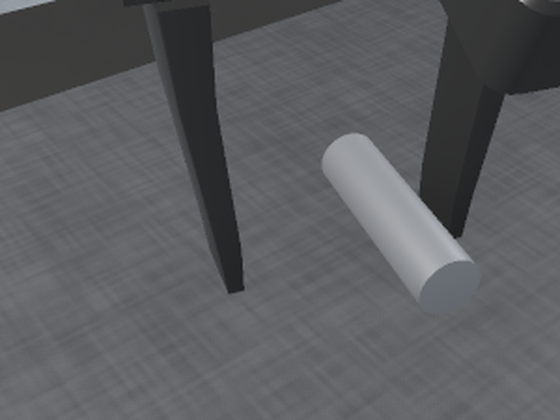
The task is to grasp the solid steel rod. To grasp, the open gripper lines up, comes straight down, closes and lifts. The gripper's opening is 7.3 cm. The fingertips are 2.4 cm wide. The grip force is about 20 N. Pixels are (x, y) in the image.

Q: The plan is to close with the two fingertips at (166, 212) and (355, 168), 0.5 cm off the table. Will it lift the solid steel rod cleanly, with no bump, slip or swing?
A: No.
